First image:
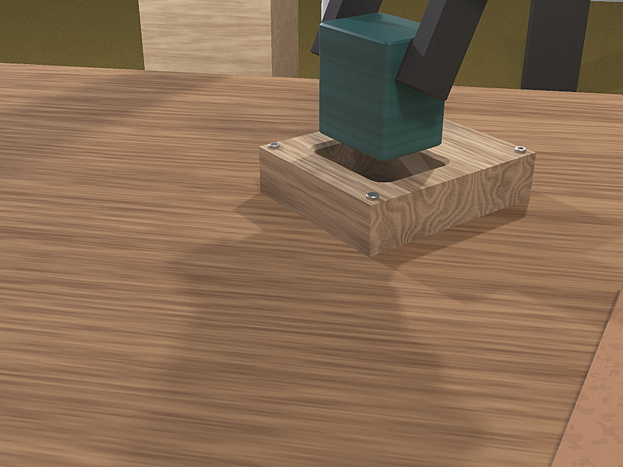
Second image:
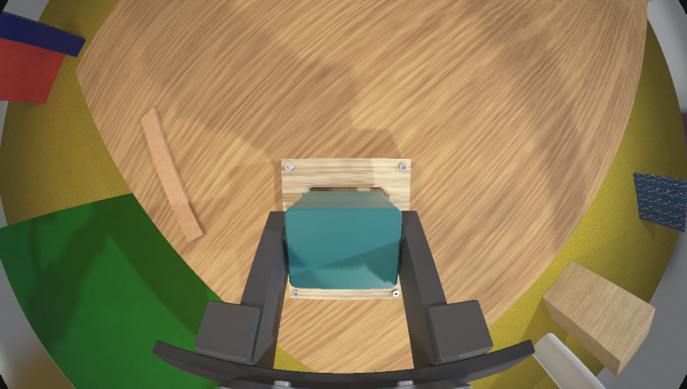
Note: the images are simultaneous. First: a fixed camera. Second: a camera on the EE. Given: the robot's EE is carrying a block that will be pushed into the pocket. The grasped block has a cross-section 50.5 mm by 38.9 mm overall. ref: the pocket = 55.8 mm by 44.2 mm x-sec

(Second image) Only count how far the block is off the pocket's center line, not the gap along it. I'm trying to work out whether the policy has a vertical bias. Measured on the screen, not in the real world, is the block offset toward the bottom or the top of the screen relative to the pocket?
Top

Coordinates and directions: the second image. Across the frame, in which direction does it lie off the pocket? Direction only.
left

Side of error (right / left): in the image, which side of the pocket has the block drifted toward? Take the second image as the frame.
Left

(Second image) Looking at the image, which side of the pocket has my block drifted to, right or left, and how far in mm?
Left, 1.3 mm
